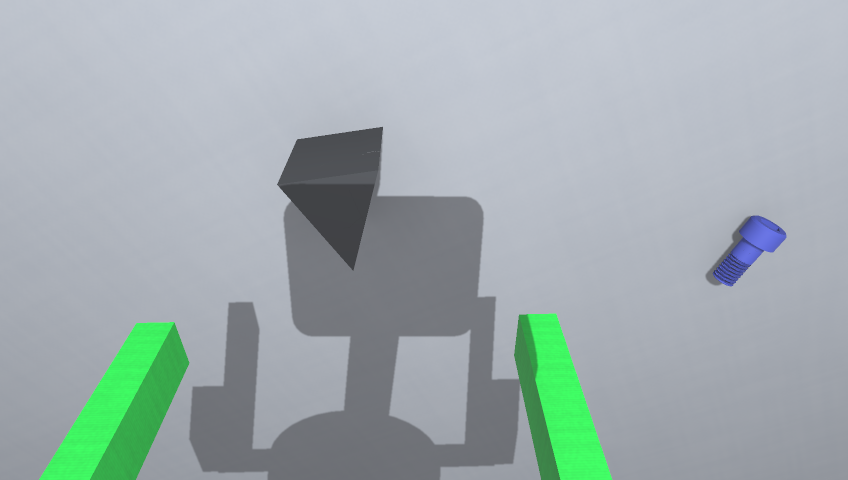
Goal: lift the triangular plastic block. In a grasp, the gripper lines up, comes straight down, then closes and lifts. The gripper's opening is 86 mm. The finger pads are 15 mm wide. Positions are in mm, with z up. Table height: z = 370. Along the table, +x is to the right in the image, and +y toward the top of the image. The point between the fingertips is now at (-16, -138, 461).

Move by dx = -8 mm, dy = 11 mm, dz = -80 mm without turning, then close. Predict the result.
It's held firmly, and lifts cleanly.

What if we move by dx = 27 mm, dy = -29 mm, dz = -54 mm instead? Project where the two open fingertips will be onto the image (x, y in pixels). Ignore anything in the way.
(328, 290) and (556, 285)

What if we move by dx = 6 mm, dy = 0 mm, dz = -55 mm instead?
(256, 225) and (505, 220)

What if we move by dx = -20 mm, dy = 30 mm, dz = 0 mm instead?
(61, 244) and (442, 236)
